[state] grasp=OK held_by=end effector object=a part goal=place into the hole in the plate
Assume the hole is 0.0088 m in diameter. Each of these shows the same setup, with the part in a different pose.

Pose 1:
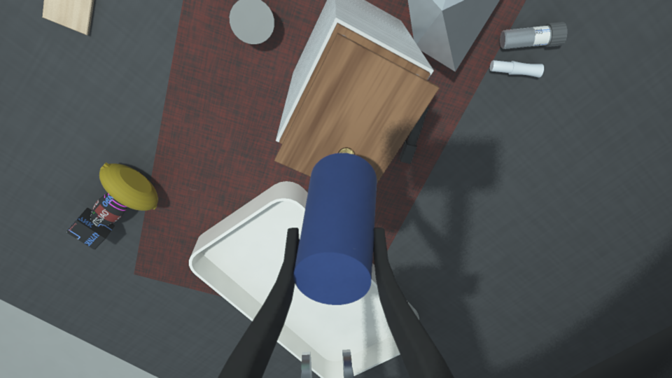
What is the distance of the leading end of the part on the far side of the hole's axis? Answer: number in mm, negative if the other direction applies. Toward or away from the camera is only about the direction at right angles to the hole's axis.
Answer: -1.4
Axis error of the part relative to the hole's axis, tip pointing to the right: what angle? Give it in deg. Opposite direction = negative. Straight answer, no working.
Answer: 5
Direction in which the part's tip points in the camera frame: [0.08, -0.60, 0.80]

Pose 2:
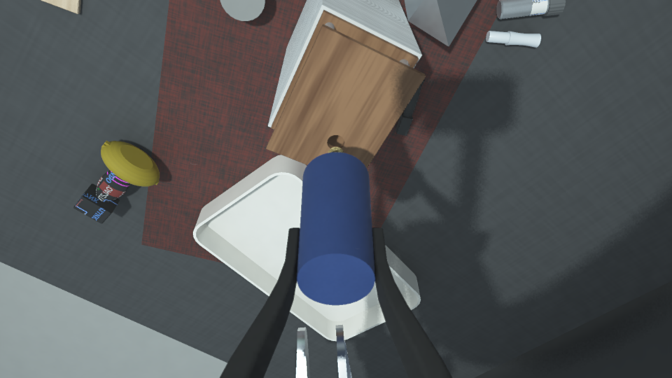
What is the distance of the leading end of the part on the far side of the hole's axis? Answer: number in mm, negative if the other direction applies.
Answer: 0.1
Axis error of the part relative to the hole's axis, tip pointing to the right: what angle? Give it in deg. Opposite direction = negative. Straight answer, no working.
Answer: 0
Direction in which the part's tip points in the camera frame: [0.00, -0.61, 0.79]

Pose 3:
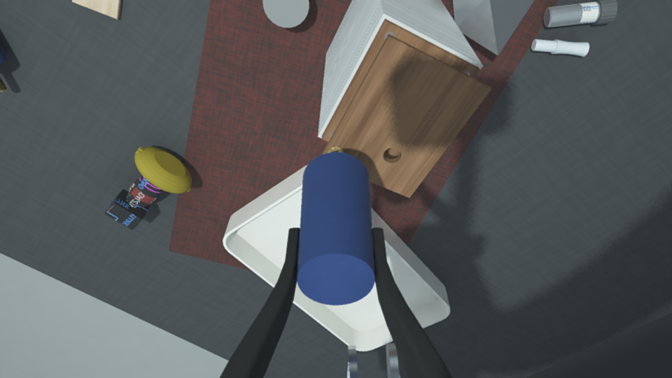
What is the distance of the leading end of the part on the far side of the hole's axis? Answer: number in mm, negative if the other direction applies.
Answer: -3.3
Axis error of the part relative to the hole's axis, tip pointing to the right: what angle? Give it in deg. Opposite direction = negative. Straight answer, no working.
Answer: -1
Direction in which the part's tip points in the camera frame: [0.00, -0.61, 0.79]

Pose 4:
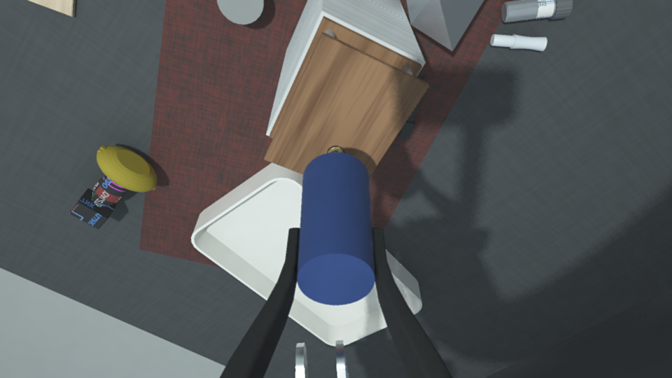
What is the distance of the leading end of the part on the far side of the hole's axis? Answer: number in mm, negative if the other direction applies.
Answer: 0.0
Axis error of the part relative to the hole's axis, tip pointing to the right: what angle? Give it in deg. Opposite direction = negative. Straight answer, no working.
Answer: 0
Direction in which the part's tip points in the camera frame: [0.00, -0.61, 0.79]

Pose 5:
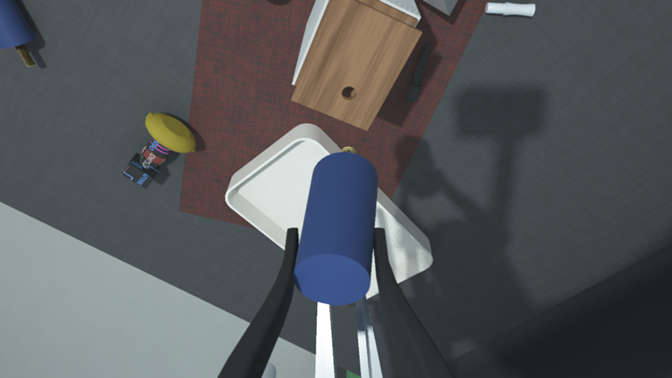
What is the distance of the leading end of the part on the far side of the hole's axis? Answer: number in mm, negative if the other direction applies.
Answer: 0.3
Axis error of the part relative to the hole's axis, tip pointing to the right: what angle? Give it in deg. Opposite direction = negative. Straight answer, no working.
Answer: 4
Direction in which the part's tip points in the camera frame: [0.09, -0.61, 0.78]

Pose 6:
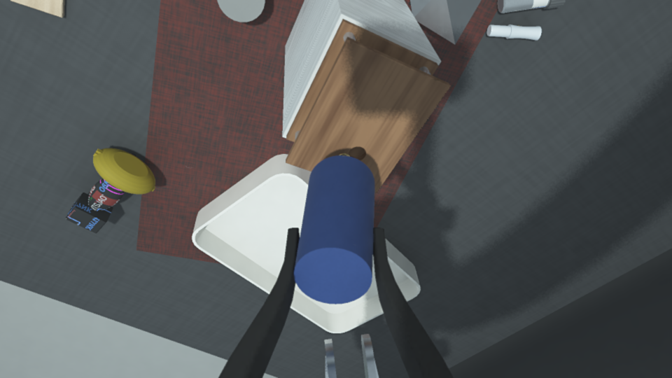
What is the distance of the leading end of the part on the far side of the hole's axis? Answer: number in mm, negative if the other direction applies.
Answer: 0.5
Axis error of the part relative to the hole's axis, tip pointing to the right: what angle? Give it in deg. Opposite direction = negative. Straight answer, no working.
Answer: 7
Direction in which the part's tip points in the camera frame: [0.06, -0.56, 0.83]

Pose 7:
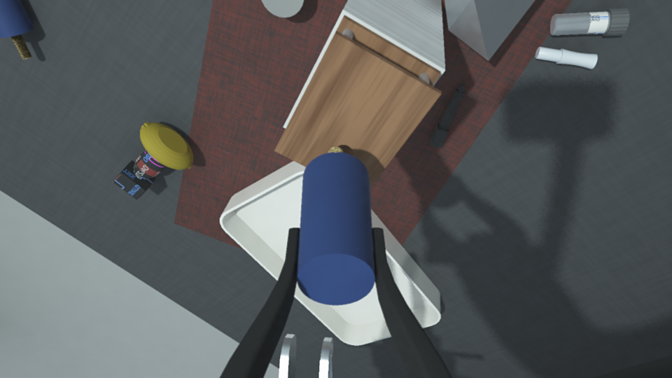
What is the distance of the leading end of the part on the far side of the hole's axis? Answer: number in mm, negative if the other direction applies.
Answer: 0.9
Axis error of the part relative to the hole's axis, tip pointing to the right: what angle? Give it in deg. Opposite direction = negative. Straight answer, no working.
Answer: -9
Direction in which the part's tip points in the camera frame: [0.00, -0.61, 0.79]
